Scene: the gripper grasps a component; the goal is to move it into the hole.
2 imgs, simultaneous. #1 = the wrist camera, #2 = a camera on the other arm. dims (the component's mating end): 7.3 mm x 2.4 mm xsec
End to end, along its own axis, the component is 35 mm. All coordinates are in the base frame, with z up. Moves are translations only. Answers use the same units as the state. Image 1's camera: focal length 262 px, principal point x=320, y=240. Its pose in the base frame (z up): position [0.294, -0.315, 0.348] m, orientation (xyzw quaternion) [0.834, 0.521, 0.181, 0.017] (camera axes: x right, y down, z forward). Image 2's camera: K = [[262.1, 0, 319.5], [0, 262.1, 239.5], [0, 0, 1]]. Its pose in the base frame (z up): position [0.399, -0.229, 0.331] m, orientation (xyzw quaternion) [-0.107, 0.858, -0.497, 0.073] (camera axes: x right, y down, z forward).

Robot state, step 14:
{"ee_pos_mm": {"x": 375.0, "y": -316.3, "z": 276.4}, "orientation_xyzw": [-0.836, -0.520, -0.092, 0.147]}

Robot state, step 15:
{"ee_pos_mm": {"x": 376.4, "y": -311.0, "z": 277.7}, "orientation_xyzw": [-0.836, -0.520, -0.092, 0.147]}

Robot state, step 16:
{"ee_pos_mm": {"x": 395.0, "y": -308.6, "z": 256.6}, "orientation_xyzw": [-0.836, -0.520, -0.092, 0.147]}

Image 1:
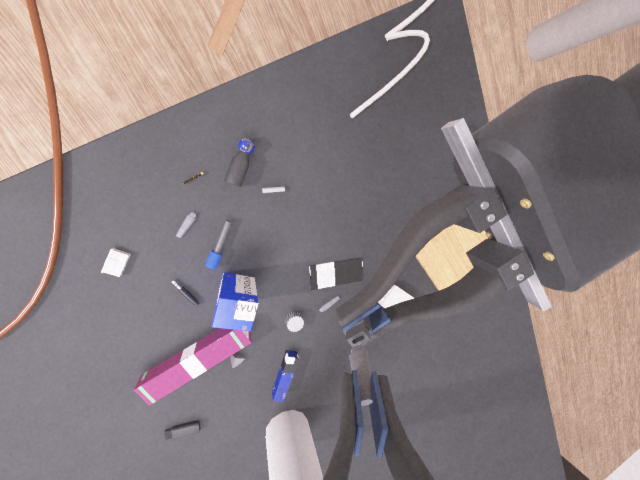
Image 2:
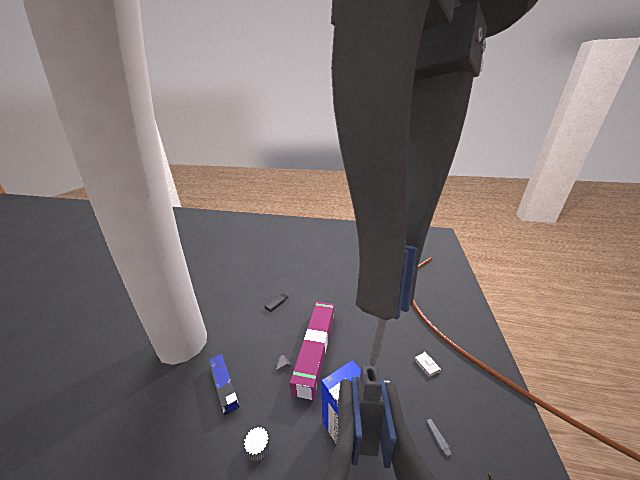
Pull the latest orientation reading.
[-0.836, -0.520, -0.092, 0.147]
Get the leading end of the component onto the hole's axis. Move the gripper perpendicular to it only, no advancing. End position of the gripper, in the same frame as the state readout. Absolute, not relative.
{"x": 395.0, "y": -307.5, "z": 257.0}
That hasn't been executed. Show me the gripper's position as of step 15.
{"x": 376.4, "y": -311.0, "z": 277.7}
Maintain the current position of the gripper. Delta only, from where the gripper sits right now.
{"x": 0.0, "y": 0.0, "z": 0.0}
